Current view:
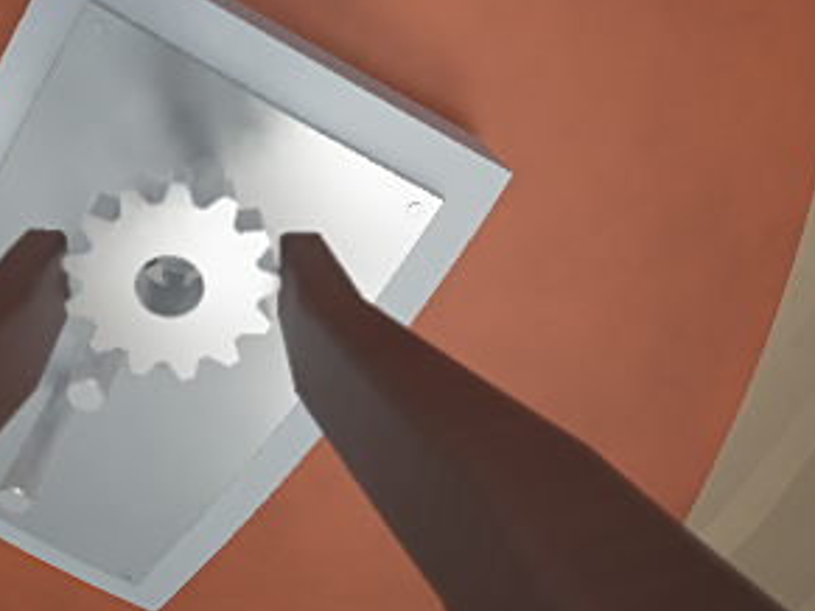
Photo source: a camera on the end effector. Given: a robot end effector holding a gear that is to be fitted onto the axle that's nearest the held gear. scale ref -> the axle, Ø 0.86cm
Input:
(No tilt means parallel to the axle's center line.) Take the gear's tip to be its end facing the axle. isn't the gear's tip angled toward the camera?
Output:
no
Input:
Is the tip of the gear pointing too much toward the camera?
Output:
No
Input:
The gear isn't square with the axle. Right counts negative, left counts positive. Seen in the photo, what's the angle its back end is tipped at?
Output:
-5°
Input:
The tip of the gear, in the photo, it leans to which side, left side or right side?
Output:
left
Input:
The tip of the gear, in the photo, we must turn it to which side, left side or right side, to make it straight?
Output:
right
